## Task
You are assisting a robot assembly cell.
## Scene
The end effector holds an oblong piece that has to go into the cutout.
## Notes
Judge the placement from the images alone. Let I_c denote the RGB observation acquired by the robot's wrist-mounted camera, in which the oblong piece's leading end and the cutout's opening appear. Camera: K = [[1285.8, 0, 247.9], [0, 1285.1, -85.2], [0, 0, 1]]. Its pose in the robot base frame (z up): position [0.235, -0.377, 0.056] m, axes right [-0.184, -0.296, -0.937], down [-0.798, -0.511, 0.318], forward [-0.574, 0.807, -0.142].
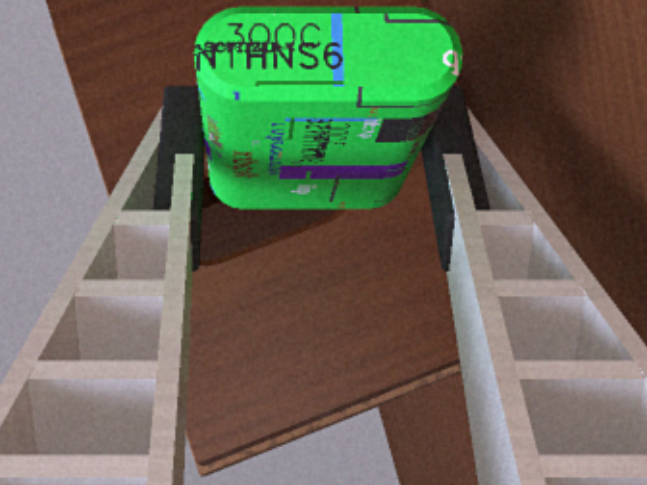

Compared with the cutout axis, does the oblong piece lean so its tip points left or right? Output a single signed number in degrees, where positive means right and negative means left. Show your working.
Tip at (305, 175)
50 mm back along its center line: (323, 77)
If it were straight, that would be at (323, 77)
The difference has a component of 0.0 px right
At about 8.74 px/mm, that's 0.0 / 8.74 = 0.0 mm
Its rear end leans asin(0.0 / 50) = 0° that way
Answer: 0
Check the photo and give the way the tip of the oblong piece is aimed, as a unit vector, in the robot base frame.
[-0.85, 0.53, 0.00]
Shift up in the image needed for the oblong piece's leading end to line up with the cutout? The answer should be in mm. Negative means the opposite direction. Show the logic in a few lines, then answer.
Tip at (305, 175), cutout at (259, 198)
Gap along the axis ≈ 15.9 mm
Pushed straight in, it lands at (301, 197)
Its miss has a component of 1.3 px up in the image
Scale that way ≈ 6.22 px/mm
Offset = 1.3 / 6.22 = 0.2 mm
Answer: -0.2
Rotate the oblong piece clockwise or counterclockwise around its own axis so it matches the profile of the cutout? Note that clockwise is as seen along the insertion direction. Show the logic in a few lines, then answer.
Across its tip, its midline runs from (218, 175) to (393, 175)
Matched to the cutout, that would run from (223, 205) to (386, 144)
So it's rolled about 20° clockwise
Answer: counterclockwise
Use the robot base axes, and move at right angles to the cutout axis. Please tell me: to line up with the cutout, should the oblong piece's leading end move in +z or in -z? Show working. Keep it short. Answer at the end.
Move right ≈ -6.8 mm, along [-0.18, -0.30, -0.94]
Move down in the image ≈ 0.2 mm, along [-0.50, -0.80, 0.35]
z: -6.8 × -0.94 + 0.2 × 0.35 = 6.5 mm
Answer: +z
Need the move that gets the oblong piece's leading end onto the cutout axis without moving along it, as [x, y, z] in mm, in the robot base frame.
[1.2, 1.8, 6.4]
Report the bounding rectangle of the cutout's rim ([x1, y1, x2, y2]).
[166, 139, 351, 259]
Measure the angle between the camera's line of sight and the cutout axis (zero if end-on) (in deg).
12 degrees
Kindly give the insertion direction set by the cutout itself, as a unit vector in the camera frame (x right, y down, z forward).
[0.00, 0.41, 0.91]
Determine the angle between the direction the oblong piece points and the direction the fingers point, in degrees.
55 degrees
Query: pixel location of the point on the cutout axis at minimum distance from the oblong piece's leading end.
(260, 176)
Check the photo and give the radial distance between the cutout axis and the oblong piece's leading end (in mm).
6.8 mm
